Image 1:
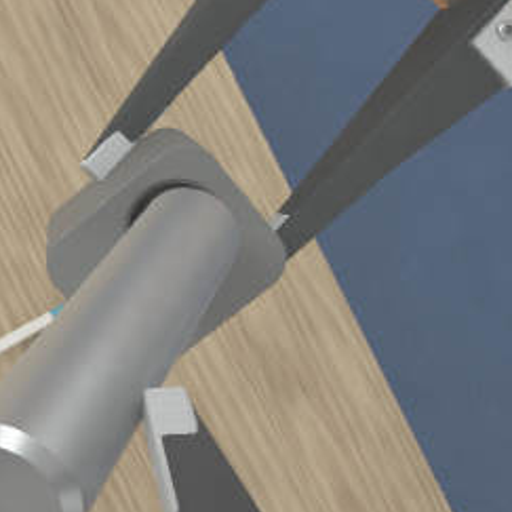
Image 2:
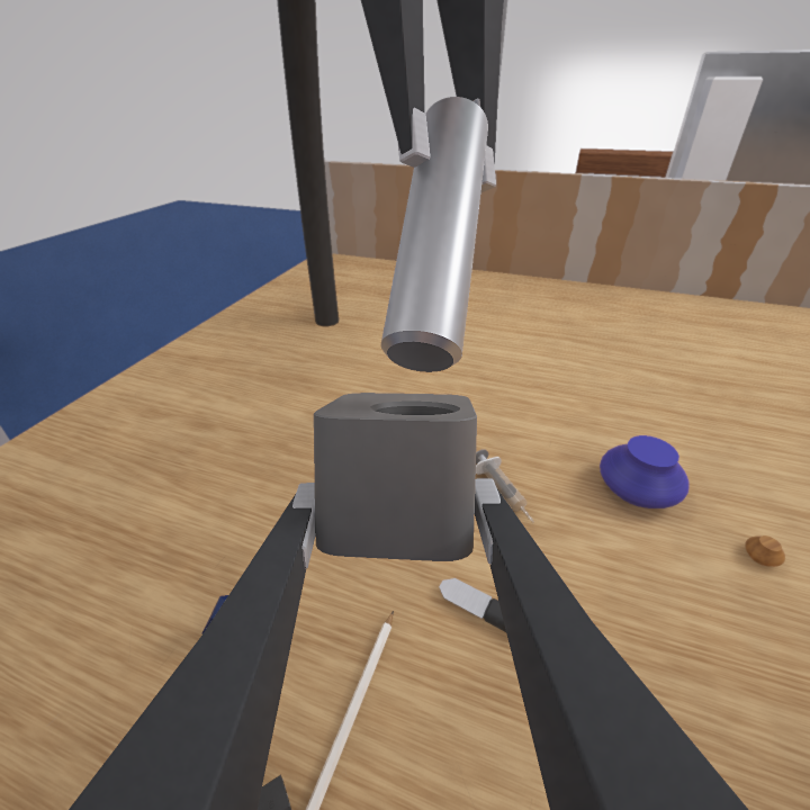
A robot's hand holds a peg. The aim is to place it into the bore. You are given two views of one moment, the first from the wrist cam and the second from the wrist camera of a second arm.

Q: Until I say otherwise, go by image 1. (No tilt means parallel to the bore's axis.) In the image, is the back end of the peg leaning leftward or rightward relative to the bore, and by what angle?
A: Leftward, 25°

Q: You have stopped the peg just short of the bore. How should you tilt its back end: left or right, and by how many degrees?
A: Right, 25°

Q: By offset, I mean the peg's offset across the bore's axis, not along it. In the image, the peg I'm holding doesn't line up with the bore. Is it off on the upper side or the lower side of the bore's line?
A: upper

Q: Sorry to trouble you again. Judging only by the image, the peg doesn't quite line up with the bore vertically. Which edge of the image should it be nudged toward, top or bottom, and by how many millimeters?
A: Bottom, 3 mm

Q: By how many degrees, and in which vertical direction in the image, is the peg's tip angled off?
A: 13° up

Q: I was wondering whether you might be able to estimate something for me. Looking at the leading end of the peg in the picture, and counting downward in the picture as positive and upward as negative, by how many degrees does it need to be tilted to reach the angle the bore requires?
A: +13°
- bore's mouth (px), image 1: (176, 230)
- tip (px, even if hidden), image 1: (193, 230)
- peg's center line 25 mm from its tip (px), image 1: (154, 284)
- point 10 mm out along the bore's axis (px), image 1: (182, 240)
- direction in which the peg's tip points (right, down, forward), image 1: [0.44, -0.42, 0.79]
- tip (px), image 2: (420, 357)
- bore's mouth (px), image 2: (414, 407)
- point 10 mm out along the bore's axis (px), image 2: (415, 371)
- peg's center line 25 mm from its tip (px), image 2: (432, 278)
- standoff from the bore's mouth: 14 mm
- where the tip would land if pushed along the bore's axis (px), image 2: (419, 409)
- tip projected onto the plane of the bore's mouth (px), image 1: (183, 216)

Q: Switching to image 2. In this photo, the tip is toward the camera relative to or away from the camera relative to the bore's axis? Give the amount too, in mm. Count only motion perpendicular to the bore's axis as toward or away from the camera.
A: 3 mm toward
